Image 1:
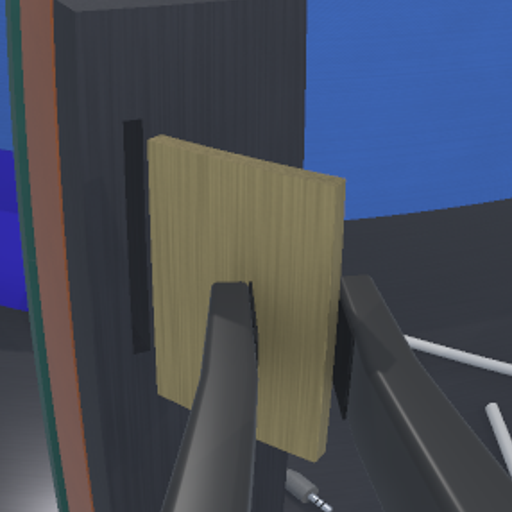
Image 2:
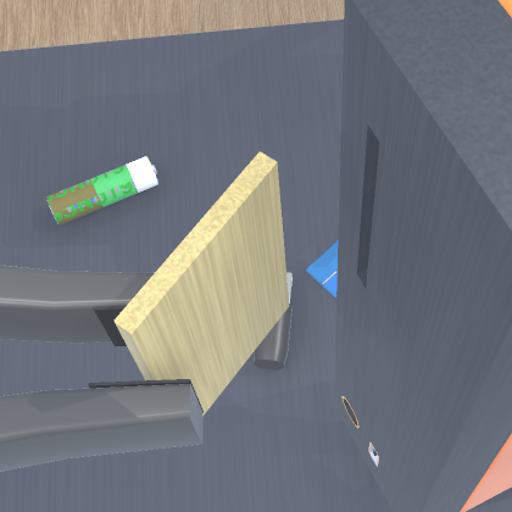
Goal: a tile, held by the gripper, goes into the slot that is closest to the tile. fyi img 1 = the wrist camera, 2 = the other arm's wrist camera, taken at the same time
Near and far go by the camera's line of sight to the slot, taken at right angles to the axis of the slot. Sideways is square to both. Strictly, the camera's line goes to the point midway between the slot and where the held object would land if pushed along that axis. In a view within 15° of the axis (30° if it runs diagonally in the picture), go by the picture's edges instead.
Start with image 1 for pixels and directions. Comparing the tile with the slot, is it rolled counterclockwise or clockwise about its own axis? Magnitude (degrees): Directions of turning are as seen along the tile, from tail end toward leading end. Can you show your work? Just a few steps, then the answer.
Across its leading end, its midline runs from (153, 136) to (162, 389)
Matched to the slot, that would run from (153, 136) to (162, 389)
So it's rolled about 0°
Answer: 0°
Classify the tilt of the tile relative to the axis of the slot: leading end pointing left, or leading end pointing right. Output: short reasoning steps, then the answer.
Leading end at (158, 276)
30 mm back along its center line: (278, 321)
If it were straight, that would be at (220, 350)
The difference has a component of 64.0 px right
At about 5.37 px/mm, that's 64.0 / 5.37 = 11.9 mm
Its tail end leans asin(11.9 / 30) = 23° that way, so its leading end points left
Answer: left
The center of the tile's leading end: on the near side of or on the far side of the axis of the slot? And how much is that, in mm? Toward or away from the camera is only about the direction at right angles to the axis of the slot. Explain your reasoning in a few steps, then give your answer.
Image 1: leading end at (158, 276), slot at (137, 246)
Image 2: leading end at (277, 239), slot at (366, 218)
Let g be the gap along the axis, d the offset away from image 1's camera, and s the offset to the right in image 1
s ≈ -0.6 mm
In image 1 it looks 7.9 mm out along the axis: 0.56 g + 0.83 d = 7.9
In image 2 it looks 19.2 mm out along the axis: 0.97 g + 0.15 d - 0.22 s = 19.2
Solving: g = 20.3 mm, d = -4.2 mm
Answer: near side, 4.2 mm
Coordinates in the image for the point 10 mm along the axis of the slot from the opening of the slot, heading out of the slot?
(152, 265)
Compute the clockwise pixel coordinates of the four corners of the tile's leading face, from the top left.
(146, 139), (160, 134), (168, 385), (156, 393)
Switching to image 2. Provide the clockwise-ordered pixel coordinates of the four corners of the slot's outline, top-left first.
(367, 123), (379, 142), (365, 288), (356, 273)
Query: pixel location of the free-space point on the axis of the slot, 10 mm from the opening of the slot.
(326, 236)
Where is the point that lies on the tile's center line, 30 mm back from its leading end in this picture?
(189, 346)
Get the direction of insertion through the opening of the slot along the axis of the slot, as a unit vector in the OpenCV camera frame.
[0.89, -0.42, 0.16]
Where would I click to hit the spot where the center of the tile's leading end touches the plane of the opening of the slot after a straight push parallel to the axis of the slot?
(361, 200)
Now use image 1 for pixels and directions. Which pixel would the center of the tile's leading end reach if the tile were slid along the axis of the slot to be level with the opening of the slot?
(125, 236)
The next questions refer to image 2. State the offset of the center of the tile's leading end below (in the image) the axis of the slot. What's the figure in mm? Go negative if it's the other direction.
-3.9
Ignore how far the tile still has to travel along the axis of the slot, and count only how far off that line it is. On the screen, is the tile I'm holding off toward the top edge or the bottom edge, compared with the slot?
top
